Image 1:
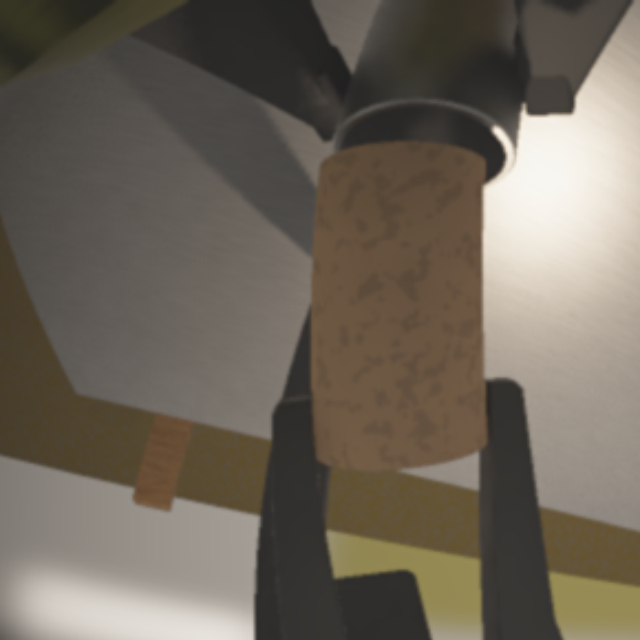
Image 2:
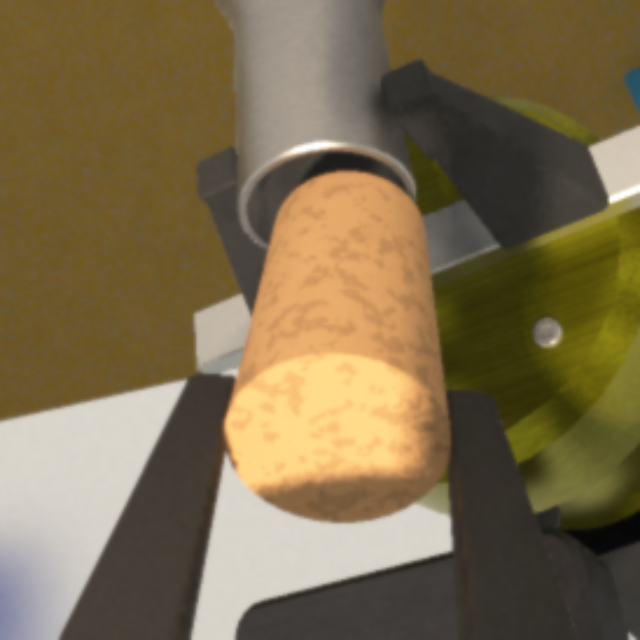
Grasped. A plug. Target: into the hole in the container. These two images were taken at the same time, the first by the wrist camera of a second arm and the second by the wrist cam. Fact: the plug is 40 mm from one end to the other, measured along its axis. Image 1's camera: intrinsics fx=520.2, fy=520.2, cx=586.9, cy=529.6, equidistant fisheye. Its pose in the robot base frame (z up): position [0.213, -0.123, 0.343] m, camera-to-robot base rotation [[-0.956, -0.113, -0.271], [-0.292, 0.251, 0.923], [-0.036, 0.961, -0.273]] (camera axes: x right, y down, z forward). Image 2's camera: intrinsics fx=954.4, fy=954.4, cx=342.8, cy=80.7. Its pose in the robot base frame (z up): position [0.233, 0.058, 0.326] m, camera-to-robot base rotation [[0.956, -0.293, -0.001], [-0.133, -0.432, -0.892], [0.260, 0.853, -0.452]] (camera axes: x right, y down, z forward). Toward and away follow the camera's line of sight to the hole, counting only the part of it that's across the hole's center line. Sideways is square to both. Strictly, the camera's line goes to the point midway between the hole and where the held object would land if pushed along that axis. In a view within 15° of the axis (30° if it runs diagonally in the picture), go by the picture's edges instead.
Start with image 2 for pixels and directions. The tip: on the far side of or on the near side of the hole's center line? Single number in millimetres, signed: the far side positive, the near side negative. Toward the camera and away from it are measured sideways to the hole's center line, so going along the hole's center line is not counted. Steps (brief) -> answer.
Image 2: tip at [349, 237], hole at [327, 207]
Image 1: tip at [402, 165], hole at [423, 157]
Let g be the gap along the axis, d the offset away from image 2's camera, and s the offset to the right in image 2
s ≈ 2.7 mm
In image 2 it looks 4.6 mm out along the axis: 0.76 g + 0.65 d - 0.01 s = 4.6
In image 1 it looks 1.4 mm out along the axis: 0.83 g - 0.55 d - 0.02 s = 1.4
Solving: g = 3.6 mm, d = 2.9 mm
Answer: +2.9
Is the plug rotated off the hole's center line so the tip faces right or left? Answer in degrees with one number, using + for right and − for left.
+6
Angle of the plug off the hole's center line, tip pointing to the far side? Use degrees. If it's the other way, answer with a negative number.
+17
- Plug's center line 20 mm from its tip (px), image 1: [397, 305]
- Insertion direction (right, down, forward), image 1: [0.04, -0.99, -0.11]
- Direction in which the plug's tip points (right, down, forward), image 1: [0.05, -0.91, -0.41]
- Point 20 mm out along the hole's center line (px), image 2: [340, 322]
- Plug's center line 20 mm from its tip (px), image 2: [344, 326]
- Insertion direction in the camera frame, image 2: [-0.10, -0.66, 0.74]
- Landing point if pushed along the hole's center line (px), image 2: [347, 217]
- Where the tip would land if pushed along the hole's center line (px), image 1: [406, 144]
